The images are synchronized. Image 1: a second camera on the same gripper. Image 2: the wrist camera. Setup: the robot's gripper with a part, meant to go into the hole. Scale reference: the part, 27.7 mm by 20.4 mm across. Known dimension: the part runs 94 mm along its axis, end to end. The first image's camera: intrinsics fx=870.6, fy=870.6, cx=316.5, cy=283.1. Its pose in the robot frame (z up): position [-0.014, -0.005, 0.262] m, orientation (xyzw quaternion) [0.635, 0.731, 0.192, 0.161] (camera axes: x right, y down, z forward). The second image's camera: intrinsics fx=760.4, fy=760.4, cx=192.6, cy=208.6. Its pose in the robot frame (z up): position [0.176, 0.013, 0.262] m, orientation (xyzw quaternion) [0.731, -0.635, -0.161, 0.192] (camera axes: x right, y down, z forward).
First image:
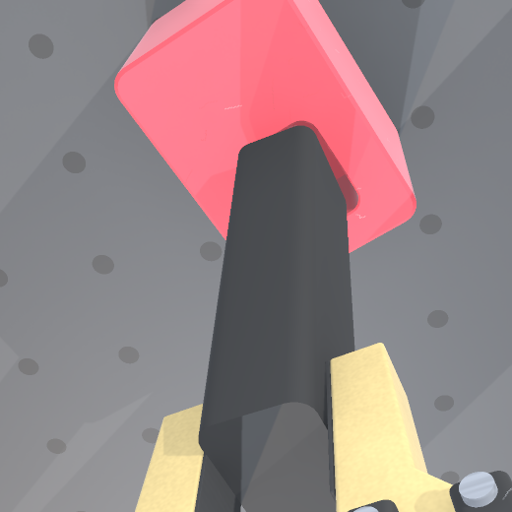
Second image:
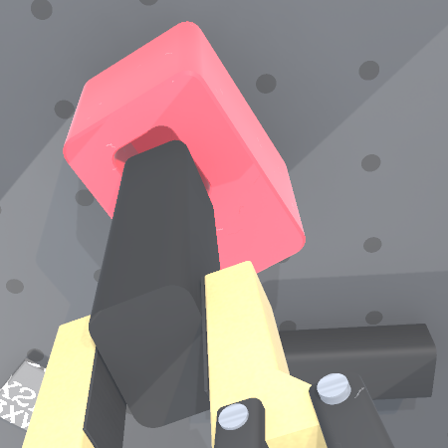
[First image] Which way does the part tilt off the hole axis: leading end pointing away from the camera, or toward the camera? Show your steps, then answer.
Leading end at (293, 181)
50 mm back along its center line: (288, 304)
If it were straight, that would be at (289, 276)
The difference has a component of 29.1 px away from the camera
At about 4.29 px/mm, that's 29.1 / 4.29 = 6.8 mm
Its rear end leans asin(6.8 / 50) = 8° that way, so its leading end points toward the camera
=> Toward
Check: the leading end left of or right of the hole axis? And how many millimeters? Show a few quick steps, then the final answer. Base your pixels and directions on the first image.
Leading end at (293, 181), hole at (302, 181)
Gap along the axis ≈ 5.3 mm
Pushed straight in, it lands at (293, 173)
Its miss has a component of 8.8 px left
Scale that way ≈ 3.89 px/mm
Offset = 8.8 / 3.89 = 2.3 mm
=> Left, 2.3 mm
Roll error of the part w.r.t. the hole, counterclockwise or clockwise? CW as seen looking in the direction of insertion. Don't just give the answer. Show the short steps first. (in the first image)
Across its leading end, its midline runs from (256, 194) to (330, 167)
Matched to the hole, that would run from (259, 199) to (327, 162)
So it's rolled about 10° clockwise
=> Clockwise
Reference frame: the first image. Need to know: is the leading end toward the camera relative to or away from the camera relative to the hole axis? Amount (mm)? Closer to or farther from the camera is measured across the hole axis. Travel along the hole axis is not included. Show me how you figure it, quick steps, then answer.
The first image: leading end at (293, 181), hole at (302, 181)
The second image: leading end at (169, 189), hole at (162, 174)
Let g be the gap along the axis, d the offset away from the first image's camera, and s the offset to the right in the first image
s ≈ -2.3 mm
In the first image it looks -0.1 mm out along the axis: 0.38 g + 0.92 d + 0.01 s = -0.1
In the second image it looks 4.3 mm out along the axis: 0.45 g - 0.89 d + 0.03 s = 4.3
Solving: g = 5.3 mm, d = -2.3 mm
=> Toward, 2.3 mm
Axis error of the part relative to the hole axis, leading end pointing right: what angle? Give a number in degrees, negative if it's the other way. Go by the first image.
0
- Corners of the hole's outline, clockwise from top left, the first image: (237, 158), (306, 116), (364, 204), (297, 242)
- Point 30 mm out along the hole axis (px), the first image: (301, 232)
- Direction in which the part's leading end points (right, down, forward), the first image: [0.00, -0.60, 0.80]
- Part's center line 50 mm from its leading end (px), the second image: (166, 259)
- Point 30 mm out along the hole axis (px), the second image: (159, 223)
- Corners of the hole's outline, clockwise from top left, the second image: (108, 156), (165, 121), (215, 193), (159, 224)
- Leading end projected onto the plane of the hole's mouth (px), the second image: (169, 181)
